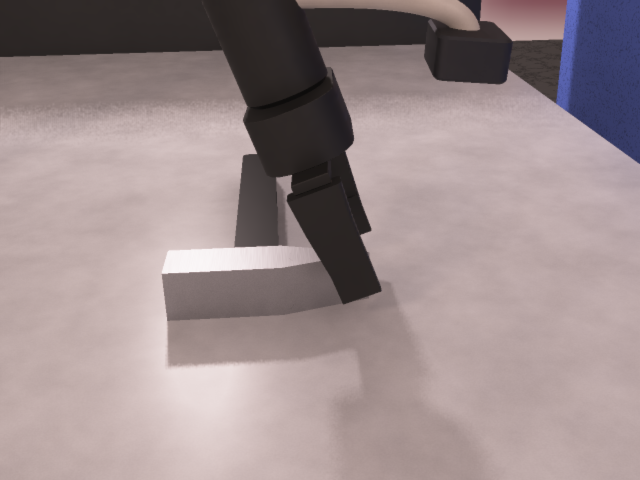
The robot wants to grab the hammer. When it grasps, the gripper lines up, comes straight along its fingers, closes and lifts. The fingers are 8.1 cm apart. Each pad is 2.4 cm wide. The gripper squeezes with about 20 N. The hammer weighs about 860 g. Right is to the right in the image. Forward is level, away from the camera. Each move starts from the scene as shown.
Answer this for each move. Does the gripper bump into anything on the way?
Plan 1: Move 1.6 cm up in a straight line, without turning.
No.
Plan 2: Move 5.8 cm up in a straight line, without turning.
No.
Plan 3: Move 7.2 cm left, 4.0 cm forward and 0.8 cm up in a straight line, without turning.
Yes.
